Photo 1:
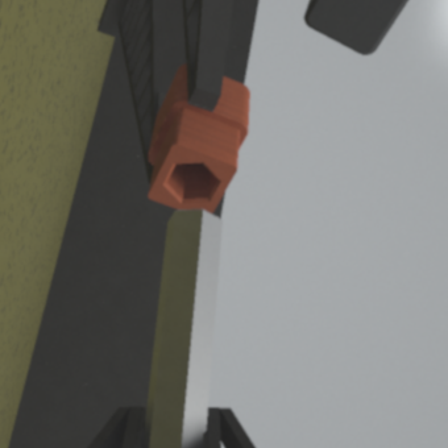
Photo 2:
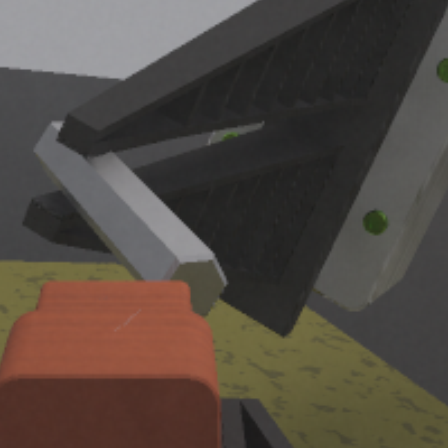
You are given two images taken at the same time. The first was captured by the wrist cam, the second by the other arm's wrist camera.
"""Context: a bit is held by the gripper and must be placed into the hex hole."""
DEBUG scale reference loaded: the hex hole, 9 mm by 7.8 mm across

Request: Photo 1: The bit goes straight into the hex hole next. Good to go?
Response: Not yet. Tilt the bit's rear end 24 degrees nearer to the camera, pivoting on its tip. Turn it 4 degrees clockwise, as seen from its rear end. Shift the bit 1.3 mm to the left and 7.4 mm further from the camera. Then push it straight in.
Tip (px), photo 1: (195, 218)
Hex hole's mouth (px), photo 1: (191, 183)
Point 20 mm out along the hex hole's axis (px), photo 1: (180, 265)
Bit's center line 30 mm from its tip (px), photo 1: (175, 426)
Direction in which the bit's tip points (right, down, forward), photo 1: [0.09, -0.91, 0.41]
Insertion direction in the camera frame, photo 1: [0.08, -0.66, 0.74]
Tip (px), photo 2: (193, 289)
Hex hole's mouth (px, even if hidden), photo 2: (115, 344)
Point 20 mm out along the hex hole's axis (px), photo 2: (121, 271)
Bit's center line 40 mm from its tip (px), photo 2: (67, 152)
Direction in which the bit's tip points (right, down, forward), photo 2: [0.38, 0.30, -0.87]
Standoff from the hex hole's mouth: 17.1 mm
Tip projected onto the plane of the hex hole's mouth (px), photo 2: (199, 354)
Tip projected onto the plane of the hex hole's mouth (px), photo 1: (203, 149)
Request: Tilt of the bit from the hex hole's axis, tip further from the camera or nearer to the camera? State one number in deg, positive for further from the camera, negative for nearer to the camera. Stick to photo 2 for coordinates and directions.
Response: 9
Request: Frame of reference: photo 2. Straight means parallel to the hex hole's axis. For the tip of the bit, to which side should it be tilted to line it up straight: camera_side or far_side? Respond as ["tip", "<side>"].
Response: ["tip", "camera_side"]
